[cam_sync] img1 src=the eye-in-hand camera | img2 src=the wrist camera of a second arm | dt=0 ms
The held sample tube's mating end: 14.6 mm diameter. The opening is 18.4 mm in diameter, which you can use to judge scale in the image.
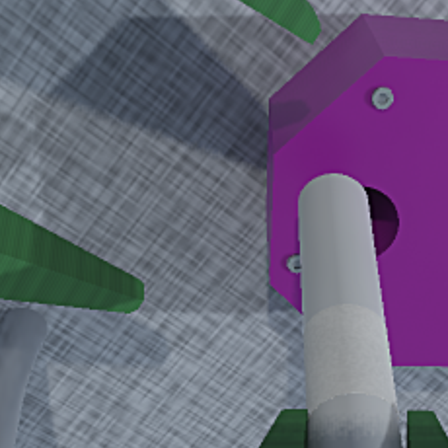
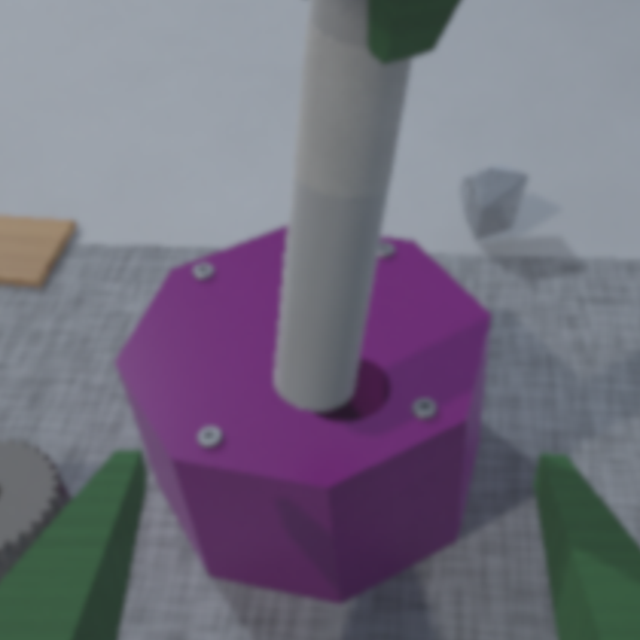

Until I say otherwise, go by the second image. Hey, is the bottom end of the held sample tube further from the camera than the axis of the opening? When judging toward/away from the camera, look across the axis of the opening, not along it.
No

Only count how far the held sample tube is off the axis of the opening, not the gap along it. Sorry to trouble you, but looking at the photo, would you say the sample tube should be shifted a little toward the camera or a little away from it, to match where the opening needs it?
away

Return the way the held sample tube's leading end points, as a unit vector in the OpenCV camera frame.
[-0.14, 0.70, 0.70]

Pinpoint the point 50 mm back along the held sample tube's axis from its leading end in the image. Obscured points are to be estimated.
[348, 128]

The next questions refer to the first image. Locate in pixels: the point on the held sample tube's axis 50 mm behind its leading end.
[347, 363]

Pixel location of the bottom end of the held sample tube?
[332, 201]

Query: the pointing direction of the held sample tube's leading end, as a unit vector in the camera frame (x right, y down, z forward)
[-0.09, -0.70, 0.71]

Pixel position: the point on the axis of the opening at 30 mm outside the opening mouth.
[375, 283]

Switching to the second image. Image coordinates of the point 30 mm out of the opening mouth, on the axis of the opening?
[337, 272]

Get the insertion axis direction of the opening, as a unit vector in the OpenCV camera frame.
[0.04, 0.65, 0.76]

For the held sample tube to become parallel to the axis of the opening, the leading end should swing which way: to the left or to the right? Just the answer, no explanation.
Right

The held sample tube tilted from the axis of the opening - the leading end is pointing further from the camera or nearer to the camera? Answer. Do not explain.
Nearer

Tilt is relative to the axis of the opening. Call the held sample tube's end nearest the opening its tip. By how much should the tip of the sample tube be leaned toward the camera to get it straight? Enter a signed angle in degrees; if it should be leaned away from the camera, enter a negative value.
-3.9°

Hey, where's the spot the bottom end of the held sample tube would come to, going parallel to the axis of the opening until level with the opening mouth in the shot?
[319, 435]

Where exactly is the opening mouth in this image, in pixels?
[346, 388]

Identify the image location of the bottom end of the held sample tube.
[313, 386]

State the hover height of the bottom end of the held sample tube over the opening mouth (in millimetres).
13.8 mm

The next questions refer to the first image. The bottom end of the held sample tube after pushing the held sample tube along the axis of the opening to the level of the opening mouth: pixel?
[327, 178]

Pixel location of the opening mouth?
[359, 224]

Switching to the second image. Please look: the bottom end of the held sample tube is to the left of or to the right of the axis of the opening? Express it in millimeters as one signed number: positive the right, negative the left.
-6.1

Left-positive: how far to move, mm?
-6.1 mm
